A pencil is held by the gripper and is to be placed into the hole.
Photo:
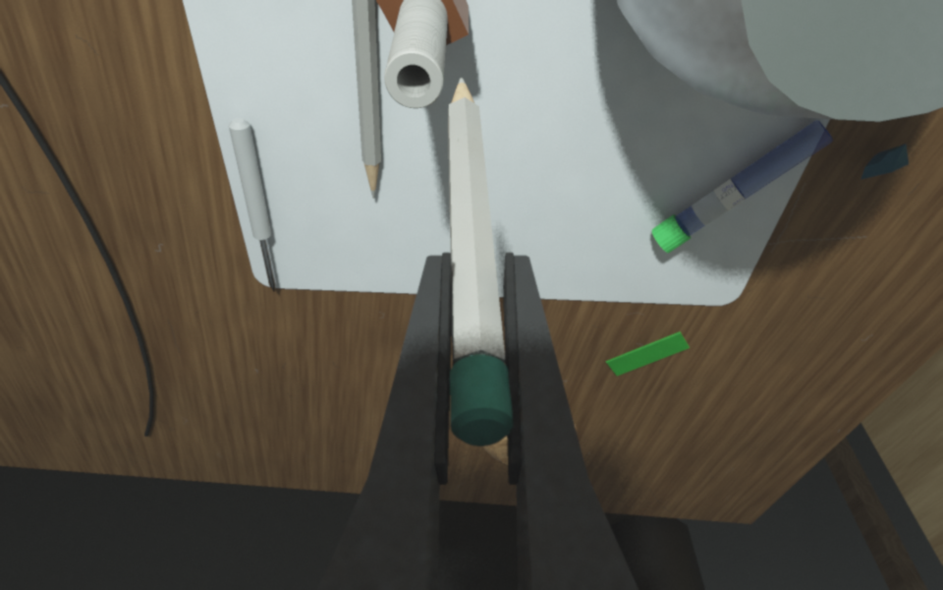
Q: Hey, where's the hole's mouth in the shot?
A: [413, 81]
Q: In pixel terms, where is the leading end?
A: [461, 79]
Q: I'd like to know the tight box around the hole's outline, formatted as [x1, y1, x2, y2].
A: [396, 64, 430, 97]
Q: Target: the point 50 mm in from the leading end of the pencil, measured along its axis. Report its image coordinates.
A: [467, 186]
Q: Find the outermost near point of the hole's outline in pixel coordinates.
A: [414, 64]
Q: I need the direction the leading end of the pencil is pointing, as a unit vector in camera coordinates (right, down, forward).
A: [-0.05, -0.69, 0.72]
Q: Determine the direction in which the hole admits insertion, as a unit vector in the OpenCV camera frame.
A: [-0.01, -0.69, 0.72]
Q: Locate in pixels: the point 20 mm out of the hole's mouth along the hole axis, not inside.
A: [408, 116]
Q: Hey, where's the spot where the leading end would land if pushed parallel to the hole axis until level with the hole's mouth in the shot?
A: [461, 73]
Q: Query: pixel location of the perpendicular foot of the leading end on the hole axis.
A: [412, 87]
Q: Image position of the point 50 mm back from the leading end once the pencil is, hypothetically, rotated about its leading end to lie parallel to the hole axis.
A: [459, 185]
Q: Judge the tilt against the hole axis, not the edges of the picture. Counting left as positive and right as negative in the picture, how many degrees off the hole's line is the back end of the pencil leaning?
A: -2°
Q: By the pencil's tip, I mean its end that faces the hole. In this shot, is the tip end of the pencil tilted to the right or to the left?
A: It's tilted to the left.
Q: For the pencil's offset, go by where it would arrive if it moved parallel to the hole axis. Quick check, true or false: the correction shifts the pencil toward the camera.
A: False
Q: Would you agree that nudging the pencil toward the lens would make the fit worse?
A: Yes
